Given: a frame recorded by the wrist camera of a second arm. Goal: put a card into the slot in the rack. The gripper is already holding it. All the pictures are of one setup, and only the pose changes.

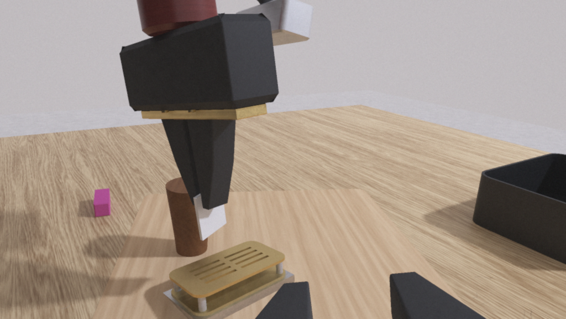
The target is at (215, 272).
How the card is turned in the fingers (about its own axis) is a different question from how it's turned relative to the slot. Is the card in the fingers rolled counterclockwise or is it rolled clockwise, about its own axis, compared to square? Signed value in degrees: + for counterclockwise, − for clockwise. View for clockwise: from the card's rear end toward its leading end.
13

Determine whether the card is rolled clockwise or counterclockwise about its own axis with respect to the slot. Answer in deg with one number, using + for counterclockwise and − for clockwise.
15

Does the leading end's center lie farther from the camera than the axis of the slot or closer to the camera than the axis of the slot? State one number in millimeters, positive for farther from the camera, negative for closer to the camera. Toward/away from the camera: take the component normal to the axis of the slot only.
6.1

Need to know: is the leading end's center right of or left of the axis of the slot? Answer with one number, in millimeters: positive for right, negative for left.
1.3

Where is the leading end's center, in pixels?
(213, 231)

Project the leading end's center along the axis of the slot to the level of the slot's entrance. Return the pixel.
(217, 268)

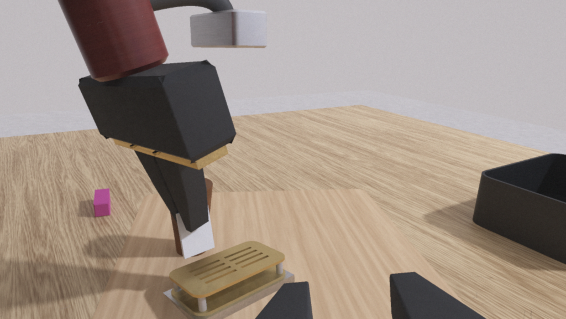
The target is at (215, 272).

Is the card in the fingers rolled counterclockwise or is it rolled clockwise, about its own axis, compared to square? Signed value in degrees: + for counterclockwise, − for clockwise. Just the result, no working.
0

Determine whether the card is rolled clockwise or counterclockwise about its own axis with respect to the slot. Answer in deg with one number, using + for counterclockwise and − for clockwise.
0

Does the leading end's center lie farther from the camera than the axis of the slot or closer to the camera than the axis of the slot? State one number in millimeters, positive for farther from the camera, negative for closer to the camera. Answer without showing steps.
13.1

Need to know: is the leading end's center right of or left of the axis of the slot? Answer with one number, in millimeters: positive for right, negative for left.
-9.6

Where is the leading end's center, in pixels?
(199, 252)

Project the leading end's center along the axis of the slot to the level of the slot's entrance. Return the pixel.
(200, 265)

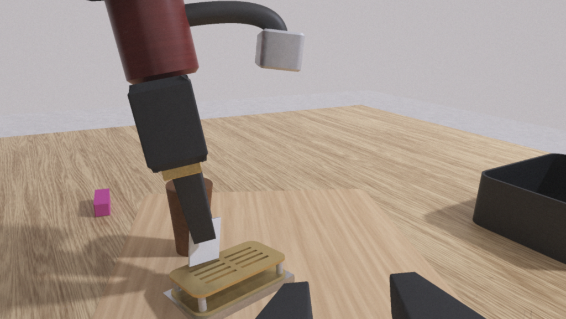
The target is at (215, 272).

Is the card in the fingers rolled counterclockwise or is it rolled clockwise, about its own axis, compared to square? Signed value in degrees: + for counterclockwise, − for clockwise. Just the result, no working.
30

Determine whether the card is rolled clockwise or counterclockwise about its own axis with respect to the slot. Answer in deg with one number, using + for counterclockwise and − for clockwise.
0

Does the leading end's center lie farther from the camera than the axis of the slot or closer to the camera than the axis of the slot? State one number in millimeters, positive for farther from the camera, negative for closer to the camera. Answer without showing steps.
16.2

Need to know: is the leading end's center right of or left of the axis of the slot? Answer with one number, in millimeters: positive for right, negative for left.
-7.3

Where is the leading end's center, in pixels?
(203, 261)

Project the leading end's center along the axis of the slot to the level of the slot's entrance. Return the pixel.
(204, 263)

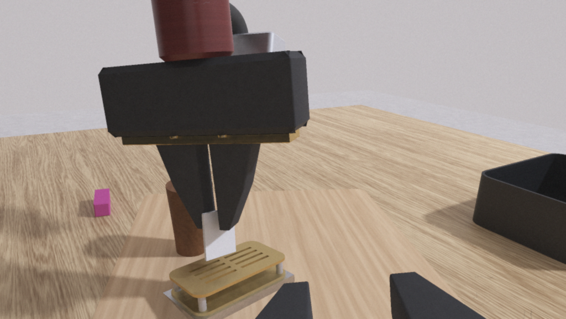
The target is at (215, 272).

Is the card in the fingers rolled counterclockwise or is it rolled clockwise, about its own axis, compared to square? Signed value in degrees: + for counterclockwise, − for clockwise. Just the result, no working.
-28

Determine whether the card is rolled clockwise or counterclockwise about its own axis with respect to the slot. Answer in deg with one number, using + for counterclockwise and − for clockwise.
1

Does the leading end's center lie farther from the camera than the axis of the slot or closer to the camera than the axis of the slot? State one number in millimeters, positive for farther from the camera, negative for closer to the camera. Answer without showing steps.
1.9

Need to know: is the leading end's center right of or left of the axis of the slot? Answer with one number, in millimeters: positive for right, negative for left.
4.5

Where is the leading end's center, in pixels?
(220, 256)

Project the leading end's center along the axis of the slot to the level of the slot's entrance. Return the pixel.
(222, 270)

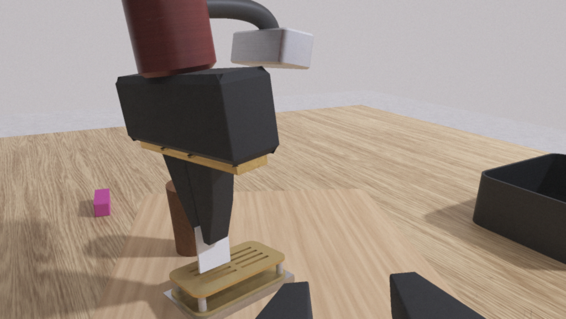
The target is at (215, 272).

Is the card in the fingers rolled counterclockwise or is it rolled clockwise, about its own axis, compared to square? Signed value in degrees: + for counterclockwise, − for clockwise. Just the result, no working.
0

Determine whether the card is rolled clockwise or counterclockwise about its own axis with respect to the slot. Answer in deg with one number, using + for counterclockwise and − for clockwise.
0

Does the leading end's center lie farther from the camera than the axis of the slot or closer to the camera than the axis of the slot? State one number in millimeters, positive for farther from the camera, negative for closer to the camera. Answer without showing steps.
0.0

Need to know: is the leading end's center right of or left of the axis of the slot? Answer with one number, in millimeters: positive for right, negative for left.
0.0

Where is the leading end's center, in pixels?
(215, 266)

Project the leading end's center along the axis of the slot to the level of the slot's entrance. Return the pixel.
(215, 272)

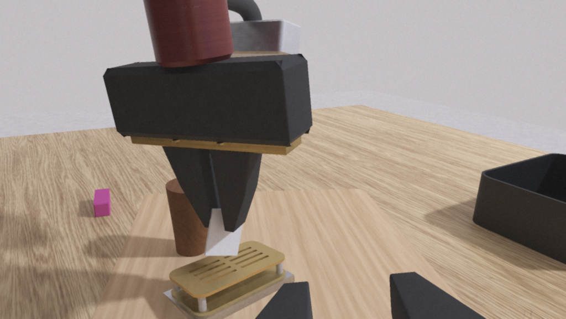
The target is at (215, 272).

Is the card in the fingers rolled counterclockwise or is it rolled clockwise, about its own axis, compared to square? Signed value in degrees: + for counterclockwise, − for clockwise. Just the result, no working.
-30

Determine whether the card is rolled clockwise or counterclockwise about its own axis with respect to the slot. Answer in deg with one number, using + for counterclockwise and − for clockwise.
-10

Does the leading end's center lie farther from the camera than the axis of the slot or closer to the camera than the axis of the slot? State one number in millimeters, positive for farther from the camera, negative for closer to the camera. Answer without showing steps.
2.3

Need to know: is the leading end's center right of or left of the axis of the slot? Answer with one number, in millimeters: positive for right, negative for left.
4.6

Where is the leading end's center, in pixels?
(221, 255)

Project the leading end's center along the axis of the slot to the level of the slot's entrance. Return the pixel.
(222, 270)

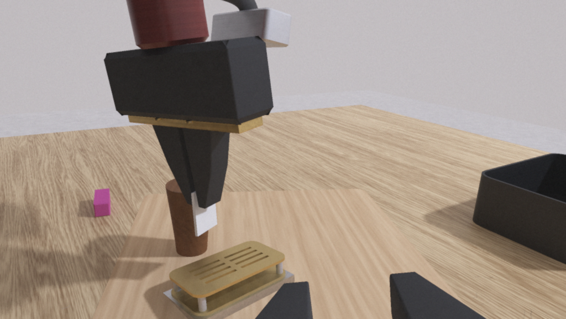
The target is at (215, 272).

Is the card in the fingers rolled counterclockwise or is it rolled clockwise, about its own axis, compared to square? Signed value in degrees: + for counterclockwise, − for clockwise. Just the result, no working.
14

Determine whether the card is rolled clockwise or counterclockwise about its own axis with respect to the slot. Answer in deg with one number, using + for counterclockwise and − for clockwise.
23

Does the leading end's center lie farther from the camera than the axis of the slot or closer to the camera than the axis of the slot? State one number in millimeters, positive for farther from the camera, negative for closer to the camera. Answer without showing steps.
26.2

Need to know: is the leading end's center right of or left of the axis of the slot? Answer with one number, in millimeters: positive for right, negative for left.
-3.5

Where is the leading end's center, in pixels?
(206, 230)

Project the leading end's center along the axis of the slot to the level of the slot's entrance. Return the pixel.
(209, 256)

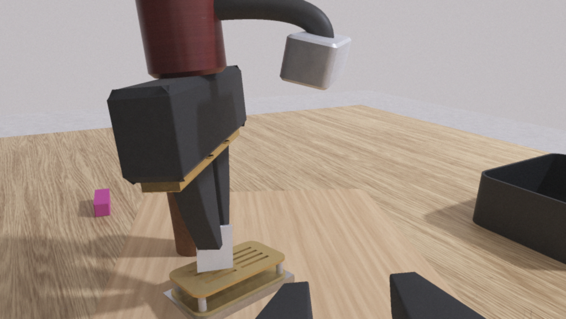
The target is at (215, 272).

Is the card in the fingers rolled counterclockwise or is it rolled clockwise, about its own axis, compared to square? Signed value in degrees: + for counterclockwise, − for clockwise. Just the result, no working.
25

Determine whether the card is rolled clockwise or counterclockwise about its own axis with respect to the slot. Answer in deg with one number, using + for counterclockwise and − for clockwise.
-25

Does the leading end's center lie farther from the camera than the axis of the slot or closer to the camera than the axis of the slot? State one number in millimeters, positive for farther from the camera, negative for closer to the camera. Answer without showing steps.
0.0

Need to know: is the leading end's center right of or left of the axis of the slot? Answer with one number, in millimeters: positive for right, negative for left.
0.0

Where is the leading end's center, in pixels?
(215, 269)

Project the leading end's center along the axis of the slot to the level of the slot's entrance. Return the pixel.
(215, 272)
